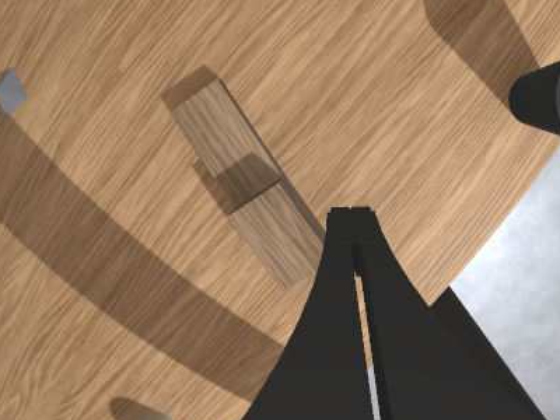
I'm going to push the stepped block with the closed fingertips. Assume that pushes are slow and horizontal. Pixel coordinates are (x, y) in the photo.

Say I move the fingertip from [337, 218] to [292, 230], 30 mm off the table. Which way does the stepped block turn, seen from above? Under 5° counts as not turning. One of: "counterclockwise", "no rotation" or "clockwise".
clockwise
